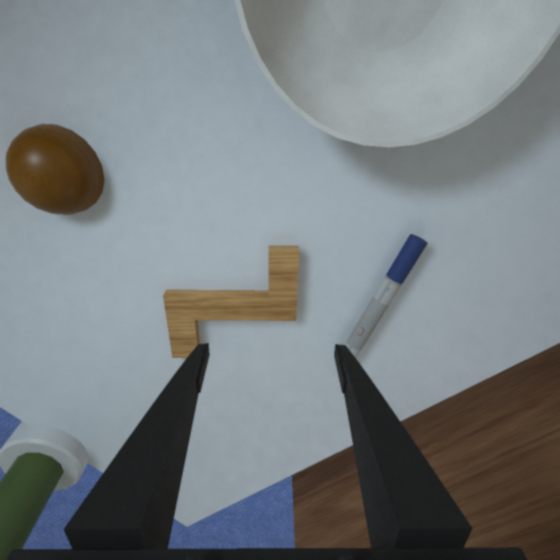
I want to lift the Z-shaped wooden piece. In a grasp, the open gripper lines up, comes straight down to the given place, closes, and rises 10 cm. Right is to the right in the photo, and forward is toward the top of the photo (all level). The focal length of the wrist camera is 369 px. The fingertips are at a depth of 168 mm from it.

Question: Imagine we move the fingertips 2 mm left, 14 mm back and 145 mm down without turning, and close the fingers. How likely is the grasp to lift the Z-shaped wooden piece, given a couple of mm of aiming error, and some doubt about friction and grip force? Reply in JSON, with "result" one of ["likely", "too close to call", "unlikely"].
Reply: {"result": "unlikely"}
